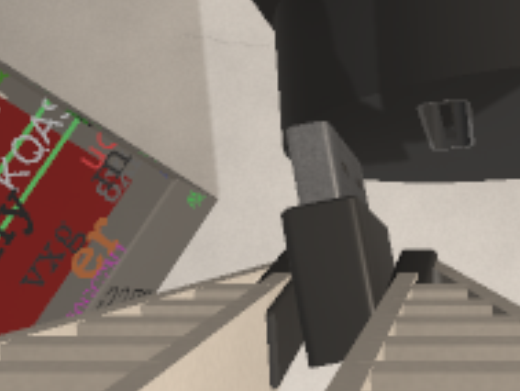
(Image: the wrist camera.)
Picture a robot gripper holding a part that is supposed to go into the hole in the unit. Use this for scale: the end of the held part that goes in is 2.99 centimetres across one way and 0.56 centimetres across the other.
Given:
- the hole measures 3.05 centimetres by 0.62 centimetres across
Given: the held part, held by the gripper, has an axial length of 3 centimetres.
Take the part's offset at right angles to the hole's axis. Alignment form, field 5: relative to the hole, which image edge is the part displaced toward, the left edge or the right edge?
Left edge
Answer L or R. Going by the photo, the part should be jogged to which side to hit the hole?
R
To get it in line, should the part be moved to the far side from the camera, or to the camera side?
To the far side from the camera, 8.3 mm.
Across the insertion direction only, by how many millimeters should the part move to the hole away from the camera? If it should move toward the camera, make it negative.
+8.3 mm
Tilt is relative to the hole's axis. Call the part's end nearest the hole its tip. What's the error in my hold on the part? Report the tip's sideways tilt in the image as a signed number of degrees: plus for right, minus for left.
-6°
